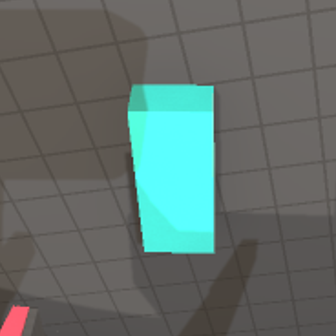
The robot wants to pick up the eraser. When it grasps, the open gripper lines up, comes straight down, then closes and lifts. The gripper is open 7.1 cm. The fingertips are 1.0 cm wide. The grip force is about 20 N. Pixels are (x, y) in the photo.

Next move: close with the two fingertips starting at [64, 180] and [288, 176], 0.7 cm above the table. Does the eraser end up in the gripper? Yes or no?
Yes
